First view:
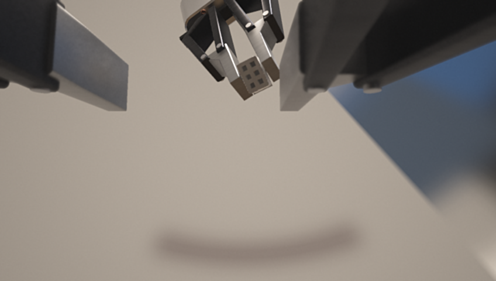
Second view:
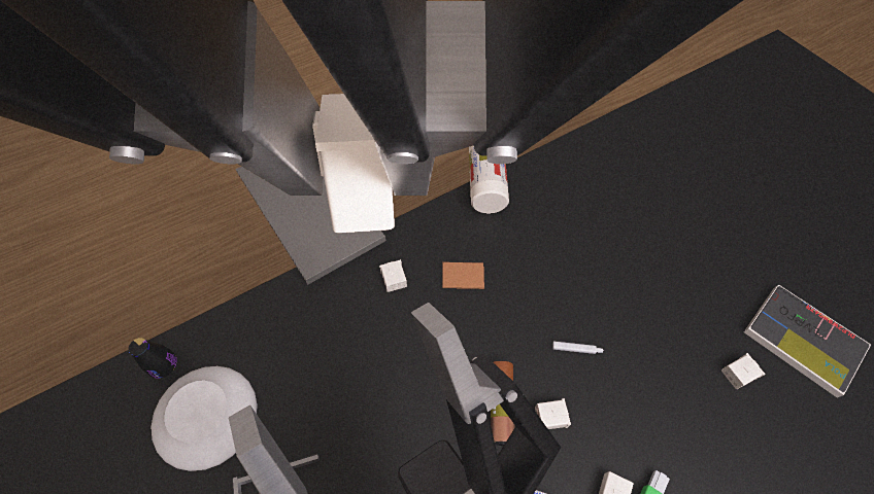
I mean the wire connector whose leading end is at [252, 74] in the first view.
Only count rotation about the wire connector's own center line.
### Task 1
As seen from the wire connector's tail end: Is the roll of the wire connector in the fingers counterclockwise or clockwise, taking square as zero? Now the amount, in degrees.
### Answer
Counterclockwise, 6 deg
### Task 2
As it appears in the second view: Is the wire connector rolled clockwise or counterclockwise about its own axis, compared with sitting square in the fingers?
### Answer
Counterclockwise
